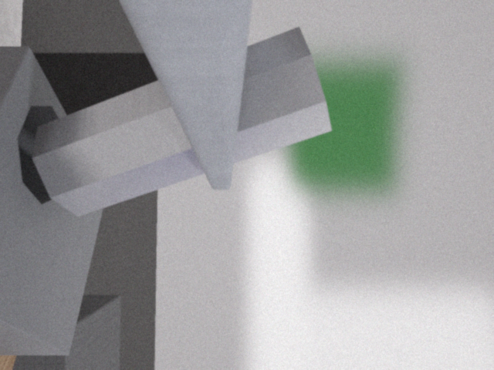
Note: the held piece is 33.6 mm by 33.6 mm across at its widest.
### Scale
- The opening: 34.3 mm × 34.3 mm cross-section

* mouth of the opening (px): (46, 154)
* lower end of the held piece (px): (68, 169)
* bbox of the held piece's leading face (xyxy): [33, 124, 96, 214]
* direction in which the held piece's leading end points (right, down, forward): [-0.94, 0.31, 0.15]
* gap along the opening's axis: 0.0073 m
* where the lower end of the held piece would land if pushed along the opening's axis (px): (48, 169)
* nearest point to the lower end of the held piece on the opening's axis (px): (66, 154)

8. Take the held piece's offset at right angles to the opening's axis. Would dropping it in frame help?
No

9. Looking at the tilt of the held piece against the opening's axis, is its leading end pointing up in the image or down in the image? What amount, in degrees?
18° down

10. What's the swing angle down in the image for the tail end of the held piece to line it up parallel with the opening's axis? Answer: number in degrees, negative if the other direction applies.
18

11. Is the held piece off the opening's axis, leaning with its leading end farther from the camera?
yes

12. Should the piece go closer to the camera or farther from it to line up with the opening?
Closer

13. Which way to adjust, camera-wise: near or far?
Near.
